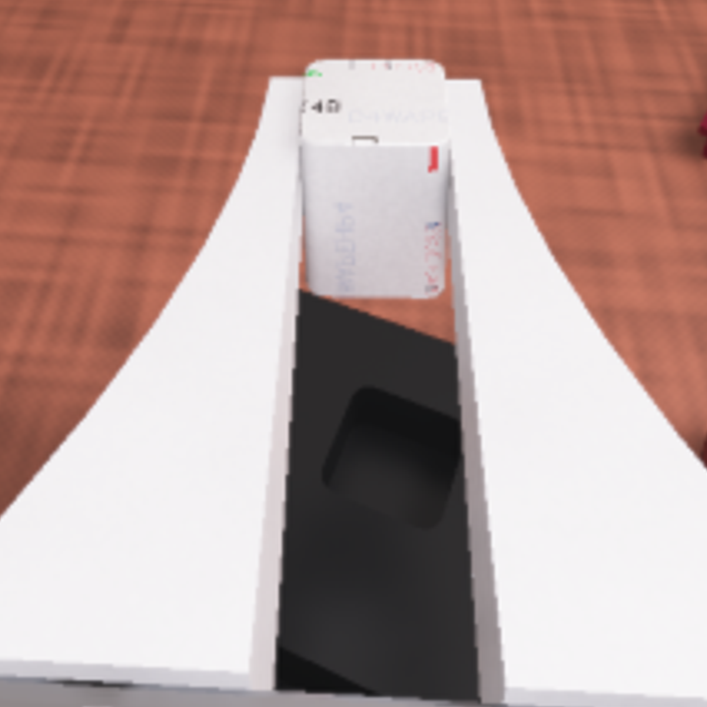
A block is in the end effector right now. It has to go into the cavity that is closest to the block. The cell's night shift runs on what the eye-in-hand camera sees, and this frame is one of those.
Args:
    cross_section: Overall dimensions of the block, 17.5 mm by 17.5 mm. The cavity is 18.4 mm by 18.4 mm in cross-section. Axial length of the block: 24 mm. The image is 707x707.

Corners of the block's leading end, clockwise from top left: (312, 203), (437, 204), (446, 300), (305, 297)
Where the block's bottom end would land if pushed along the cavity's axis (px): (361, 420)
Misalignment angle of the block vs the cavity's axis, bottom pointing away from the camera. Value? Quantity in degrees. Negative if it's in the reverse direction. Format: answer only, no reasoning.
-5.3
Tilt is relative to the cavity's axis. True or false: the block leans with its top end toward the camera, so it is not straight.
False
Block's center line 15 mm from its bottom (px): (374, 158)
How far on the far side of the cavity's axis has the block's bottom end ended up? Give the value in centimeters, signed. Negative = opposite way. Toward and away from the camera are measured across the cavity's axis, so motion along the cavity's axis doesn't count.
0.45
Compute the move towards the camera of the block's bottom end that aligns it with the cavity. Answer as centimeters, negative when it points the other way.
0.45
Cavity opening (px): (395, 453)
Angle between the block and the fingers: 98.2°
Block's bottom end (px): (374, 248)
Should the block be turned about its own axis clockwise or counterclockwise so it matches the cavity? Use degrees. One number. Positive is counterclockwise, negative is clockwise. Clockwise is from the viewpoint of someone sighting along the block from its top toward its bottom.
-19.5
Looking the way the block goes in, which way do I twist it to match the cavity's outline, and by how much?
Clockwise, 19.5°
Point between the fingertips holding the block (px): (374, 97)
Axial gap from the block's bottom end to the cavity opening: 3.91 cm
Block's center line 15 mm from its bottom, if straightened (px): (381, 166)
